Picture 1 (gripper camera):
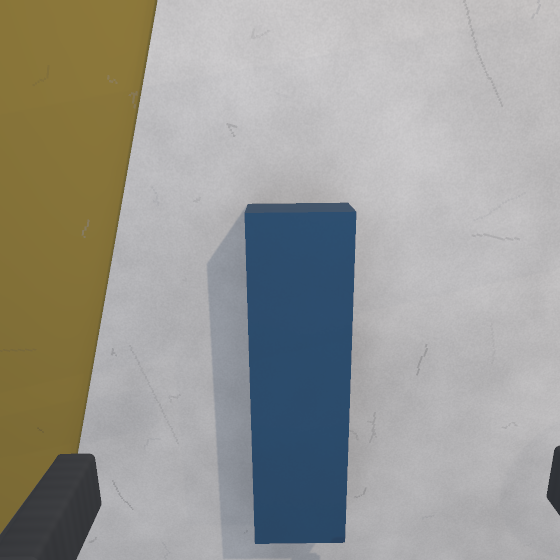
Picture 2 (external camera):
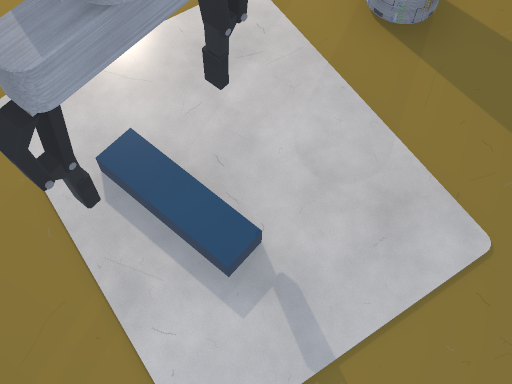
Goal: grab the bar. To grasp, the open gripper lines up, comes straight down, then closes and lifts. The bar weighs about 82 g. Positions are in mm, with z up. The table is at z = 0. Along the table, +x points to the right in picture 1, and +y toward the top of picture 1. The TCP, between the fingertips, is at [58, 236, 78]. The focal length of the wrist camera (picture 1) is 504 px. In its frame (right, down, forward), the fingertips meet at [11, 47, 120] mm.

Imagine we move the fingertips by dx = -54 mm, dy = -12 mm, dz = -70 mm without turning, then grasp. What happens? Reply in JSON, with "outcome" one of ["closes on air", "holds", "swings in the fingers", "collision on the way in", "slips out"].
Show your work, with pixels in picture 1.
Open fingertips: [19, 381] and [304, 376]
Their height above the table: 8 mm
Way in: a finger hits the bar at [329, 373].
Answer: {"outcome": "collision on the way in"}
